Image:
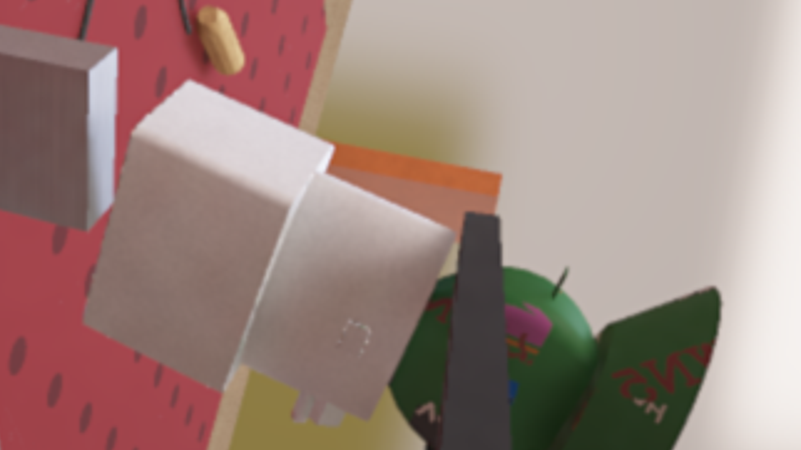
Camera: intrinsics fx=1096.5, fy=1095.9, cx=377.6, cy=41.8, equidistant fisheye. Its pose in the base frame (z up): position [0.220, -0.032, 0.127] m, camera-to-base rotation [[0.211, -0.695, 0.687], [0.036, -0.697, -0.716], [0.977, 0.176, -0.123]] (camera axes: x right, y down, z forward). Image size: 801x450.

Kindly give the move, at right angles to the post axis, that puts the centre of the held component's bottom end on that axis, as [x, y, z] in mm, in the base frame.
[5.5, 4.9, 0.0]
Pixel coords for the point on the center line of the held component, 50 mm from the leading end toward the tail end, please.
(474, 360)
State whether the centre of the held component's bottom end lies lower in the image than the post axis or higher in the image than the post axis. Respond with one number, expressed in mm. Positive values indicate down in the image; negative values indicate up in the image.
7.3
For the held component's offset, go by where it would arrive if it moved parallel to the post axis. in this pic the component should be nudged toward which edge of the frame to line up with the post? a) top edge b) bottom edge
a
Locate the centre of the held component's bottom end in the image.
(133, 203)
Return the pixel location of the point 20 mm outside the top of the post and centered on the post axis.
(241, 170)
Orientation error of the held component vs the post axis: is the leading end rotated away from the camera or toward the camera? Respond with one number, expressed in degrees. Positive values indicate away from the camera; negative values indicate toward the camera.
-3
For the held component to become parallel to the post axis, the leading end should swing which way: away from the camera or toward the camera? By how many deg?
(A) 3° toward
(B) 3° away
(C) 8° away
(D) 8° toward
B
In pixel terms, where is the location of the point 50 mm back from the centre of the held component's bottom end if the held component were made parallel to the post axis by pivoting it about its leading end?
(501, 279)
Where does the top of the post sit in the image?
(101, 140)
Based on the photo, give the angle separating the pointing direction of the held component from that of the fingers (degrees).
82°
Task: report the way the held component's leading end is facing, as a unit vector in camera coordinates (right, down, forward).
[-0.91, -0.40, 0.11]
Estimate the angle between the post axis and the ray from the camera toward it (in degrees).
70°
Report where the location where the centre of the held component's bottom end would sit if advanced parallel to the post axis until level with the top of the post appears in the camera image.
(92, 193)
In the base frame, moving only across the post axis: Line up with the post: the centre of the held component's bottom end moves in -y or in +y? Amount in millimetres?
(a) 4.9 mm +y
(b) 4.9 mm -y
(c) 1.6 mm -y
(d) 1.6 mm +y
a
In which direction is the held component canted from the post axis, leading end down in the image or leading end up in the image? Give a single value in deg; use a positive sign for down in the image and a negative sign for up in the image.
-13
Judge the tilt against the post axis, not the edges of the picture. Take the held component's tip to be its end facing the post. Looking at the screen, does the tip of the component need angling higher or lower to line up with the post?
Lower
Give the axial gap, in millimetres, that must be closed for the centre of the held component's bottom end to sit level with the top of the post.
6.0 mm
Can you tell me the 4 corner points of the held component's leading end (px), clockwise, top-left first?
(131, 127), (190, 76), (135, 263), (79, 326)
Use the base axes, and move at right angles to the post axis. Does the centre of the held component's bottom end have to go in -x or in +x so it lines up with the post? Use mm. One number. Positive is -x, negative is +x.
-5.5
